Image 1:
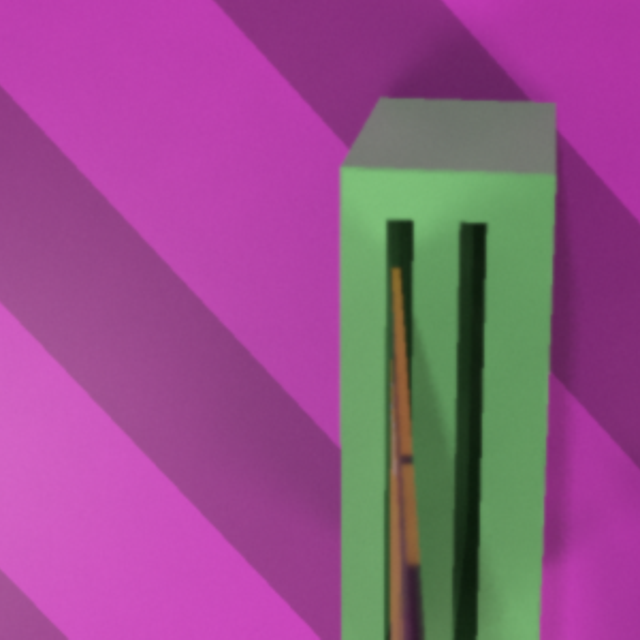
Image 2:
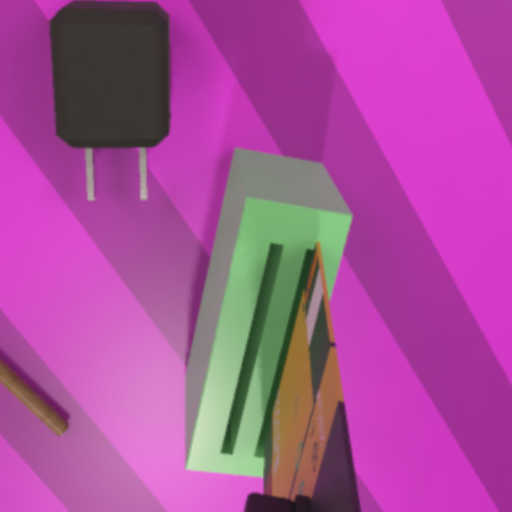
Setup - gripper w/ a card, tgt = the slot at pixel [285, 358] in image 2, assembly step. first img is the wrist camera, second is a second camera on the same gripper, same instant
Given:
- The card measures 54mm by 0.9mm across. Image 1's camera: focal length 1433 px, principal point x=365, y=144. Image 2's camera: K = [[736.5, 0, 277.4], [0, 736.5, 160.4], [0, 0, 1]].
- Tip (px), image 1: x=394, y=485
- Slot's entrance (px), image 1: x=398, y=447
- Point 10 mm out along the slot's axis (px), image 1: x=388, y=486
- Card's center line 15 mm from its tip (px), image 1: x=397, y=552
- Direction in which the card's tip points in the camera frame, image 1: [0.00, -0.25, 0.97]
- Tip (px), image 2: x=291, y=348
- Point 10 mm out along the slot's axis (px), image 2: x=291, y=383
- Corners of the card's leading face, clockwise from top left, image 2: x=314, y=246, x=318, y=247, x=269, y=443, x=265, y=442
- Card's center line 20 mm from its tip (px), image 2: x=292, y=397
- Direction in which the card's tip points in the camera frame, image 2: [0.00, -0.25, 0.97]
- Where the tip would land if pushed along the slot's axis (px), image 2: x=289, y=343
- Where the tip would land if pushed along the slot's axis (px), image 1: x=396, y=477
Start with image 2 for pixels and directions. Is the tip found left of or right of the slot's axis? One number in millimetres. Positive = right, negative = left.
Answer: 1.8
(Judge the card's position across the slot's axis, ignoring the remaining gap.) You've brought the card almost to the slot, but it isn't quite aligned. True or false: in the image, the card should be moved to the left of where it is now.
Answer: True
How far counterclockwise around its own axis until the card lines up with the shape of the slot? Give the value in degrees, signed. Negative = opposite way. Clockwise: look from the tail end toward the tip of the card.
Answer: 0
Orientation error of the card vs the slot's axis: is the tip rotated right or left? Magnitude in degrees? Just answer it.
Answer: 6 deg right
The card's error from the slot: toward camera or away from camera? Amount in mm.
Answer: Toward camera, 3.5 mm.
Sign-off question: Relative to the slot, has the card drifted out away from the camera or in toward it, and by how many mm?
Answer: In toward the camera, 3.5 mm
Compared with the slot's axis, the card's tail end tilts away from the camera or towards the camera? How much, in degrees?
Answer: 4 deg towards
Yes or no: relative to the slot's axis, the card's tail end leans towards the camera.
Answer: Yes
